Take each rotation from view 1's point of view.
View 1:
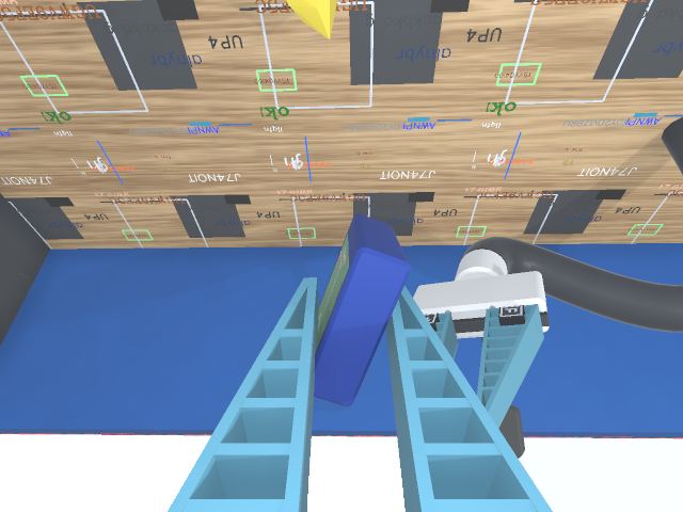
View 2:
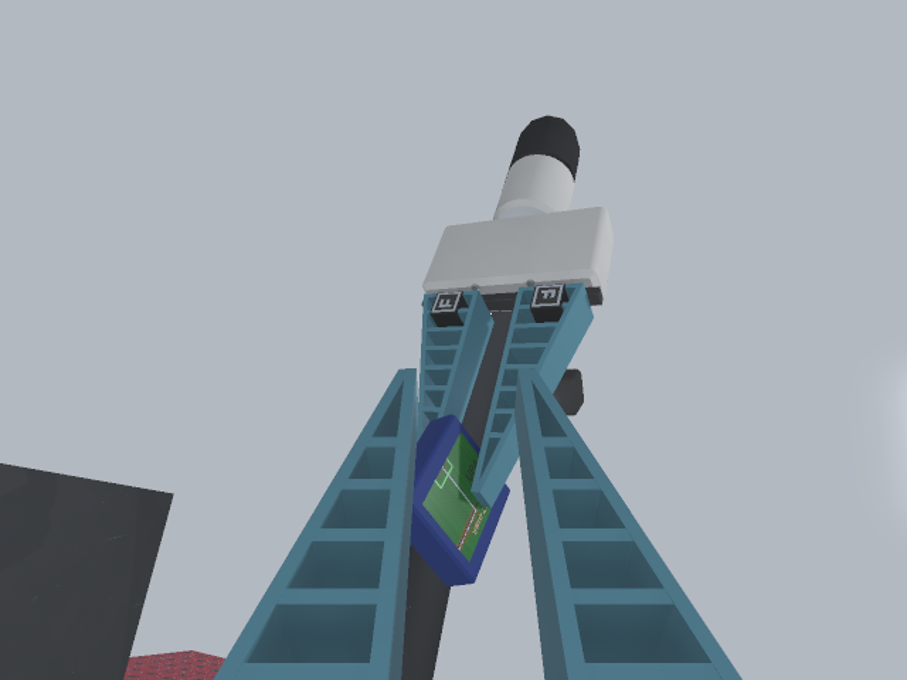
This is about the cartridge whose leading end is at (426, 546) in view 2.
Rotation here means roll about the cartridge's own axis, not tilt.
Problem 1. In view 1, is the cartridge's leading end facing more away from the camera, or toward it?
away
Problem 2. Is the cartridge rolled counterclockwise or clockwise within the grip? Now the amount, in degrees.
clockwise, 20 degrees
